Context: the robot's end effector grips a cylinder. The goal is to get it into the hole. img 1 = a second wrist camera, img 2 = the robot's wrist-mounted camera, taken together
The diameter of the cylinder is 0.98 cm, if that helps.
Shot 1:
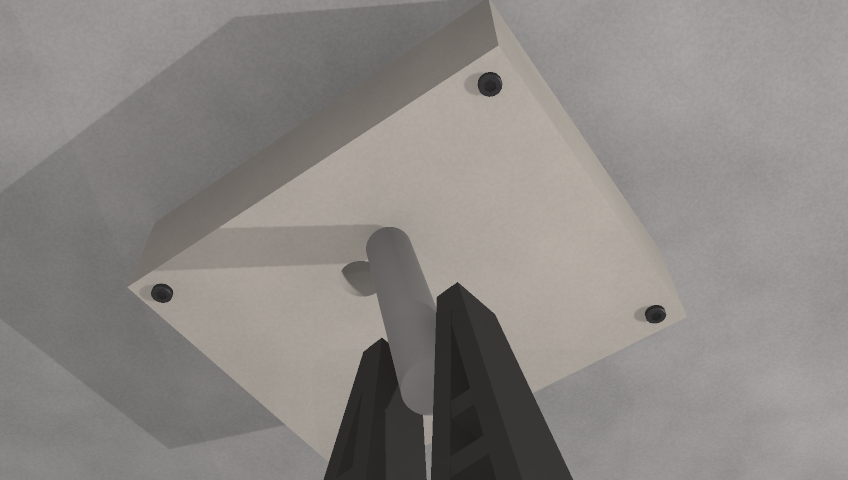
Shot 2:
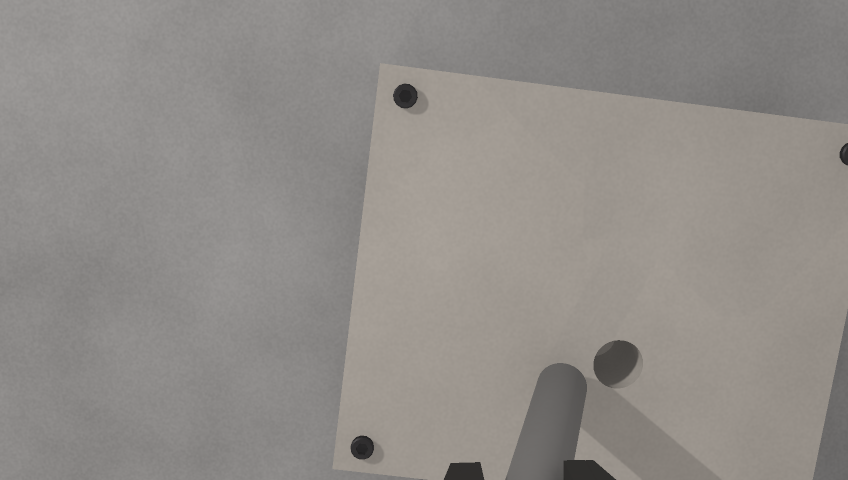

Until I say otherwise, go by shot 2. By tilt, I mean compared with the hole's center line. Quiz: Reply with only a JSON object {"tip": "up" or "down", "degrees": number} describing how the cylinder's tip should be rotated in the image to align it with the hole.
{"tip": "down", "degrees": 5}
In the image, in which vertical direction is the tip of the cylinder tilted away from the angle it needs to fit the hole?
Up
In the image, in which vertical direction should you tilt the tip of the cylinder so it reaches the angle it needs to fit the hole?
Down
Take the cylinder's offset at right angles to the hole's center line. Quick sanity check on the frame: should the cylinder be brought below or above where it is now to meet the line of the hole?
Above
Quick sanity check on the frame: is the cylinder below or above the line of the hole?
Below
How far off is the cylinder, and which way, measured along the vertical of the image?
3 mm toward the bottom
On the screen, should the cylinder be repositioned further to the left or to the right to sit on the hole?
It should be repositioned further to the right.
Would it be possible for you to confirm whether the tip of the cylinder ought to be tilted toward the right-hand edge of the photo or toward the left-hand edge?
It ought to be tilted toward the left-hand edge.
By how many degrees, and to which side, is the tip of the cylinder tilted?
15° to the right
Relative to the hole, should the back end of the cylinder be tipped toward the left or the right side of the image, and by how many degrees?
Toward the right side, 15 degrees
